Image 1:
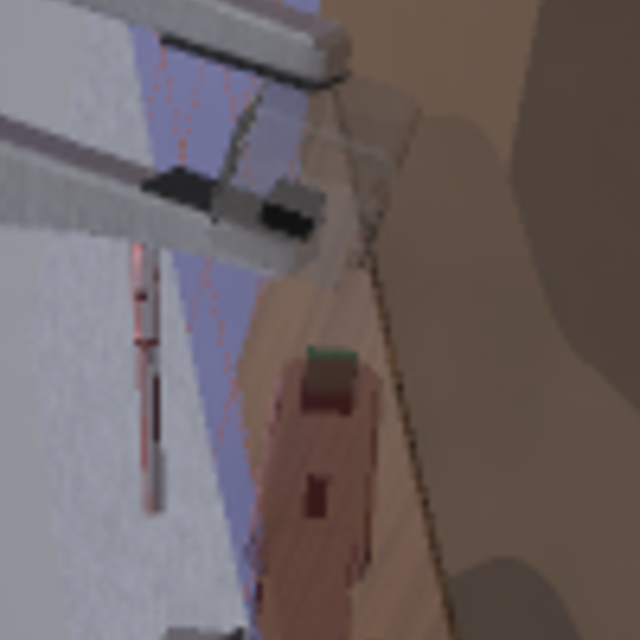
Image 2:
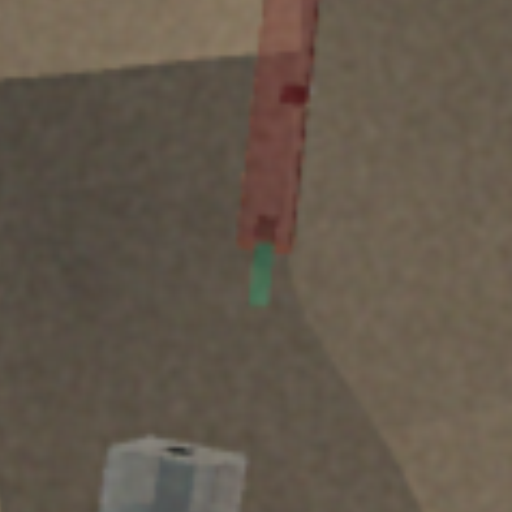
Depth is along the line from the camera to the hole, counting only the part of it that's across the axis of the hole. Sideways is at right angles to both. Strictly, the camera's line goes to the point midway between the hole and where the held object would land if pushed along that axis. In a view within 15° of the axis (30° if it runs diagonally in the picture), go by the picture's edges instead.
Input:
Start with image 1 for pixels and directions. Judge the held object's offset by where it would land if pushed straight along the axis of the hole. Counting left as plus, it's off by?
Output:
-9.3 mm

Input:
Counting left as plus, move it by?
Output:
9.3 mm

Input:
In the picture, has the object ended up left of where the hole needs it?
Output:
No

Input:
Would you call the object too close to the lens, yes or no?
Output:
No

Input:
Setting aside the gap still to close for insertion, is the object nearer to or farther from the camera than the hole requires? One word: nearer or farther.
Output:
farther

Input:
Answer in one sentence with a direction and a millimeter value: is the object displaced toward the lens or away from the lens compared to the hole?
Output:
It is displaced 3.2 mm away from the lens.

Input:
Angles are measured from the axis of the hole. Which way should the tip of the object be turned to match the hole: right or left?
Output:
Right

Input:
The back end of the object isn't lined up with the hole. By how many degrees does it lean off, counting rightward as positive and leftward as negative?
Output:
+5.5°

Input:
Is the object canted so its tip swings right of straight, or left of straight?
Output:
Left

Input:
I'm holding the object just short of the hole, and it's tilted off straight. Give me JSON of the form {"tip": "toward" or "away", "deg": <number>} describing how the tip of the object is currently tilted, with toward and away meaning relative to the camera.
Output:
{"tip": "away", "deg": 5.0}

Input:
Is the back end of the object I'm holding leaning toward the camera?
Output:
Yes.

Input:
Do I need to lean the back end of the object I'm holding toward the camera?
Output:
No.
